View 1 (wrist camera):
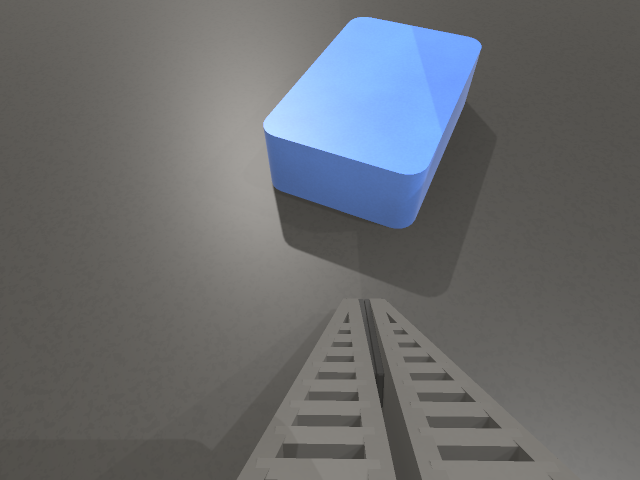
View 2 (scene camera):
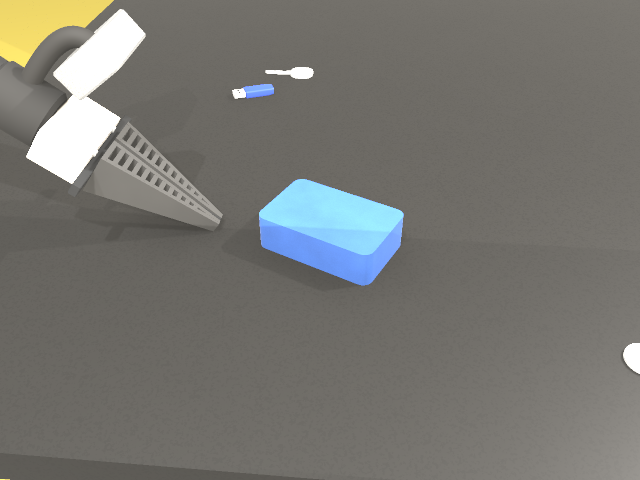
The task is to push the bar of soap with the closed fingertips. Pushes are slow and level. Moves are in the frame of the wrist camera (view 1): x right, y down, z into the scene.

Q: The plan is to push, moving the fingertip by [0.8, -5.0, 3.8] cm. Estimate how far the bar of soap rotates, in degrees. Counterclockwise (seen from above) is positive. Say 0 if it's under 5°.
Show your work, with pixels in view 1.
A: The push goes from [363, 312] to [374, 167].
In view 1, it goes mostly up.
The center of mass is at [378, 110]. Projected to the push's height, it's at [376, 128].
The push's line passes through the center of mass.
Pushing up, through the center of mass, slides it with almost no turn.
Answer: 0
